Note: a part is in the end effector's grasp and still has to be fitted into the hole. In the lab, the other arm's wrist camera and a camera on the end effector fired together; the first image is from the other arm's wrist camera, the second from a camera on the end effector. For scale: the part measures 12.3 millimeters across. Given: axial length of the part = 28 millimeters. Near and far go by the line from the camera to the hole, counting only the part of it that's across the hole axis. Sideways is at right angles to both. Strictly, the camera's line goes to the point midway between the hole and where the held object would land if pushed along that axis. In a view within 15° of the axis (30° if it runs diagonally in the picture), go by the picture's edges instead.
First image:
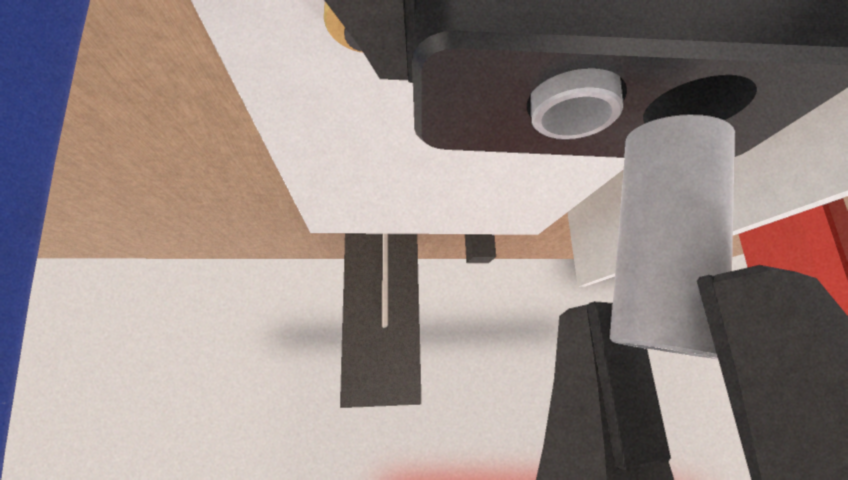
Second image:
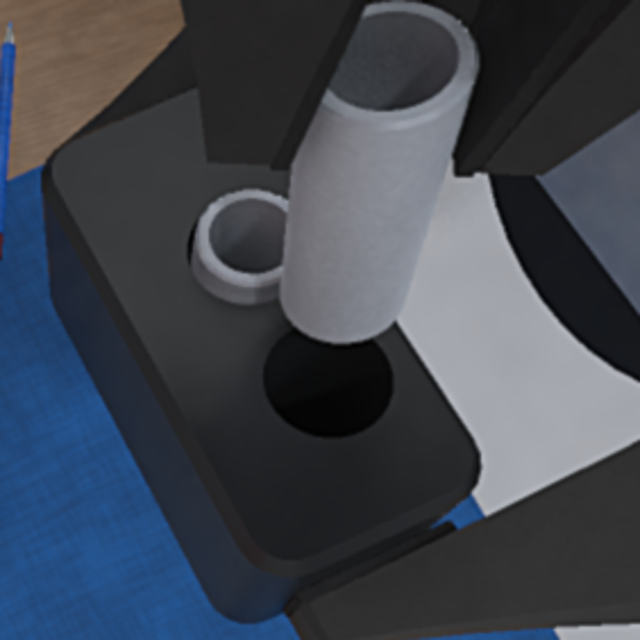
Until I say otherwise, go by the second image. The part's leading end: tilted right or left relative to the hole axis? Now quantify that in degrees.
9 degrees right
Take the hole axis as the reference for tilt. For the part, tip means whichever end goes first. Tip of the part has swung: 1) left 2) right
2
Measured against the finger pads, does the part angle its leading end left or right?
right
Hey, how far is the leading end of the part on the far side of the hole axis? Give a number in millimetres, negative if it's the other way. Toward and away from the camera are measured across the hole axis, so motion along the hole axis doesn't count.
+5.5
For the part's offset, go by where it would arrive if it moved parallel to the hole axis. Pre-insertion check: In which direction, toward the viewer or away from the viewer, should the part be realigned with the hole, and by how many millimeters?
Toward the viewer, 5.5 mm
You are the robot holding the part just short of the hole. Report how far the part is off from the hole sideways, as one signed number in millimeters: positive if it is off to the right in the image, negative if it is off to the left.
-2.8 mm
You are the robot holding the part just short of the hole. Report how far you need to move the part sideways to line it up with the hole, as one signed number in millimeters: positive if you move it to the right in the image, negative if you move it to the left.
+2.8 mm
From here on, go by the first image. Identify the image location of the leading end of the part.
(676, 139)
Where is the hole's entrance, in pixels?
(696, 107)
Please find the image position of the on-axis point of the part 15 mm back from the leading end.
(671, 248)
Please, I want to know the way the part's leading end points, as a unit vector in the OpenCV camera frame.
[0.18, -0.96, 0.20]
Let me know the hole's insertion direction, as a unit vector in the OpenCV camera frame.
[0.05, -0.96, 0.29]
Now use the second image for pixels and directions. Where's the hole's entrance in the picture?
(328, 378)
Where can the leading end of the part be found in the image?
(342, 290)
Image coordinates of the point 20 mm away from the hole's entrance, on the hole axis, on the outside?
(386, 273)
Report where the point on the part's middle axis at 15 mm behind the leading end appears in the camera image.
(364, 184)
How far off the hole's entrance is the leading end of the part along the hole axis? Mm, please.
7.3 mm
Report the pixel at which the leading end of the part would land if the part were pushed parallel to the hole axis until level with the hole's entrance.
(324, 327)
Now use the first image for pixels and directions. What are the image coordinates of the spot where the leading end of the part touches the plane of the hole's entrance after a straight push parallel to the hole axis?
(669, 93)
